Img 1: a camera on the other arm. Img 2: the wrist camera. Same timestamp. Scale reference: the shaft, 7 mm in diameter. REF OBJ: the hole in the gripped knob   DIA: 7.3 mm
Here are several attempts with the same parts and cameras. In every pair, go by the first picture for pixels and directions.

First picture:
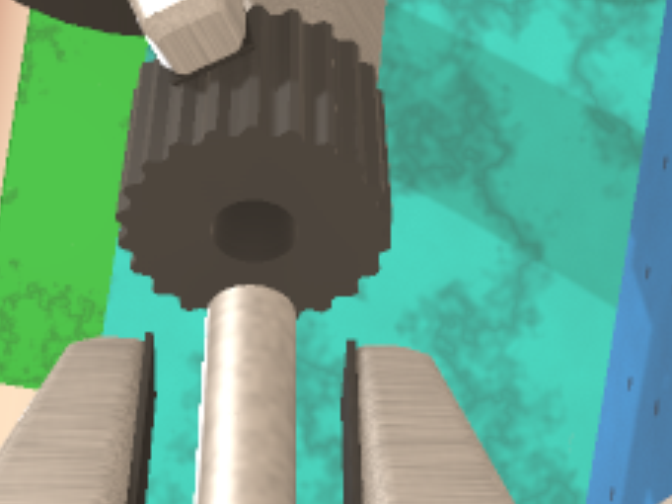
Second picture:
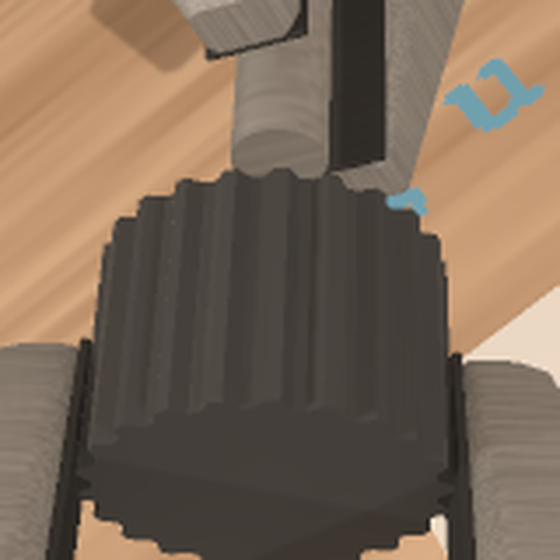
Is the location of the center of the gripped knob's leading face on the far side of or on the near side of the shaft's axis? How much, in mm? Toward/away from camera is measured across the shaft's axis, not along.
0.0 mm
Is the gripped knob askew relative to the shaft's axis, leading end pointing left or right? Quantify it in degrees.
0.0°
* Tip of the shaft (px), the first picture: (251, 315)

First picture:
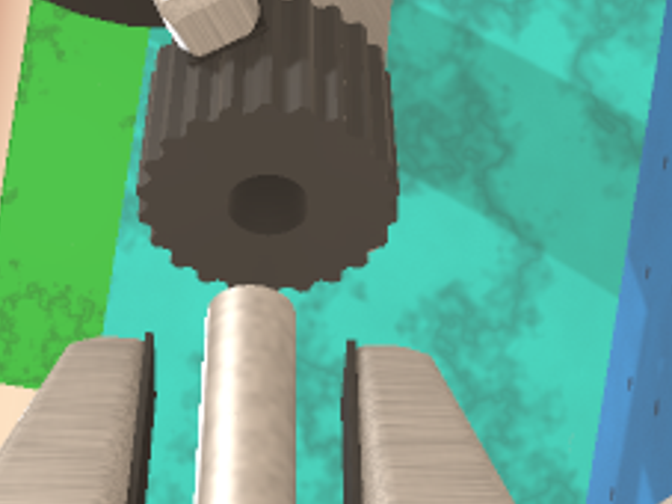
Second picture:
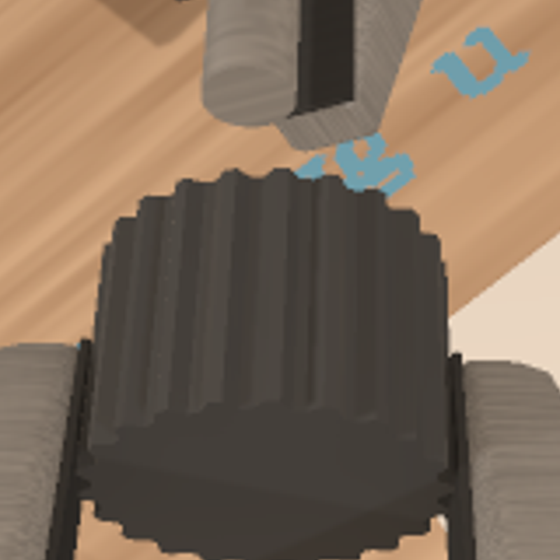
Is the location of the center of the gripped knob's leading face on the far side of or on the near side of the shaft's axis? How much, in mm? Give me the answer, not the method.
Far side, 2.2 mm
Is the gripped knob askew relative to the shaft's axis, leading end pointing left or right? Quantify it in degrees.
0.0°
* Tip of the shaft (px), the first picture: (251, 315)
